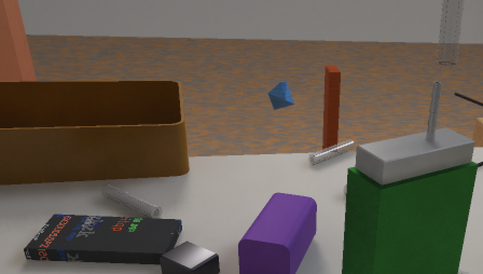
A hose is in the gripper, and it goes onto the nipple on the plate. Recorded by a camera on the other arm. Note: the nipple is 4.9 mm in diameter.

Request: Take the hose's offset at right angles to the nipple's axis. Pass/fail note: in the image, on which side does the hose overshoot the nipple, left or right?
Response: Right

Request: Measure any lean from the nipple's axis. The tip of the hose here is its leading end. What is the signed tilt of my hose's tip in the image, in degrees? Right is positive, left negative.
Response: 2°
